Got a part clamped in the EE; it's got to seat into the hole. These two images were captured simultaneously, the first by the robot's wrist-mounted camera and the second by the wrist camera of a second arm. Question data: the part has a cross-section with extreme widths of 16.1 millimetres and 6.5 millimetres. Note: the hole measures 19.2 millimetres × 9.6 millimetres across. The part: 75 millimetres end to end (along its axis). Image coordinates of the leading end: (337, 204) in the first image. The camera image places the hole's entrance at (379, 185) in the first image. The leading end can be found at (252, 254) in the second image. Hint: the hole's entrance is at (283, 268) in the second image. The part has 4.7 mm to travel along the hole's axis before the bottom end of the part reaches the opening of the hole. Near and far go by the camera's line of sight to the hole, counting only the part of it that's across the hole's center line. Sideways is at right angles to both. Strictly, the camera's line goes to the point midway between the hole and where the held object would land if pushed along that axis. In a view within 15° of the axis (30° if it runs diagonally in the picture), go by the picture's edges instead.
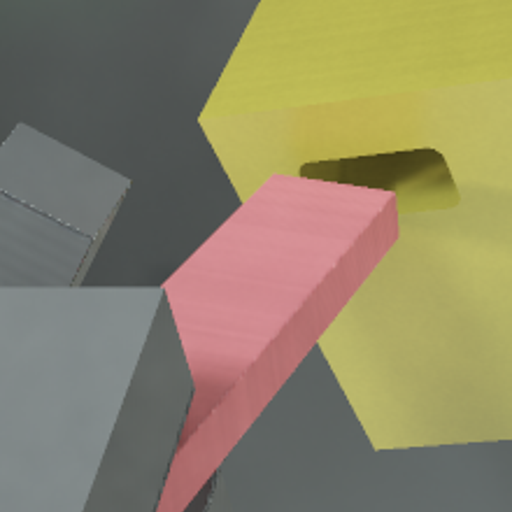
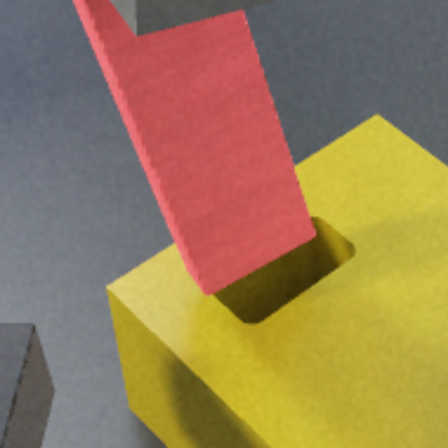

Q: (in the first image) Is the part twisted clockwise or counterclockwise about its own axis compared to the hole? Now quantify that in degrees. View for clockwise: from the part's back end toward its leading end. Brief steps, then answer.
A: Across its leading end, its midline runs from (279, 195) to (395, 213)
Matched to the hole, that would run from (282, 207) to (393, 201)
So it's rolled about 13° clockwise
Answer: 13 degrees clockwise
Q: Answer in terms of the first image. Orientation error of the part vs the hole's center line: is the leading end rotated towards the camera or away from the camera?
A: away
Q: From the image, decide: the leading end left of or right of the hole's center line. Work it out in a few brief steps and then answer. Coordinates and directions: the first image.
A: Leading end at (337, 204), hole at (379, 185)
Gap along the axis ≈ 4.7 mm
Pushed straight in, it lands at (346, 180)
Its miss has a component of 32.8 px left
Scale that way ≈ 8.28 px/mm
Offset = 32.8 / 8.28 = 4.0 mm
Answer: left
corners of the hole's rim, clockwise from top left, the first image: (293, 164), (439, 146), (464, 206), (322, 222)
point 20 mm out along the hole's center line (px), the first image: (338, 297)
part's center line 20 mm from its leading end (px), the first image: (261, 290)
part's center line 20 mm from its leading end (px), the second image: (208, 136)
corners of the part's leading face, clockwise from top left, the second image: (190, 271), (293, 215), (313, 237), (208, 296)
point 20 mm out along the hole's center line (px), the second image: (279, 162)
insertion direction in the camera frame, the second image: [-0.05, 0.71, 0.70]
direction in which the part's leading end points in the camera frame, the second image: [0.18, 0.75, 0.63]
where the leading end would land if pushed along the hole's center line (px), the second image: (253, 277)
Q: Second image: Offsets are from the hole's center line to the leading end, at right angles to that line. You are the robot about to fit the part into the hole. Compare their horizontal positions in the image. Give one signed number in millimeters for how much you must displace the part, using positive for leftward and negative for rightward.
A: -3.9 mm
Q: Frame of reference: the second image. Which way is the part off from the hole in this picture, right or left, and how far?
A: Left, 3.9 mm
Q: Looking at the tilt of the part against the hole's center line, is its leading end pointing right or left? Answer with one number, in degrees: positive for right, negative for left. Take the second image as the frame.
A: 12
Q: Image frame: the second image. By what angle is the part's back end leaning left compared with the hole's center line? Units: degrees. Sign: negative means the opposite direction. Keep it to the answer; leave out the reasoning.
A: 12
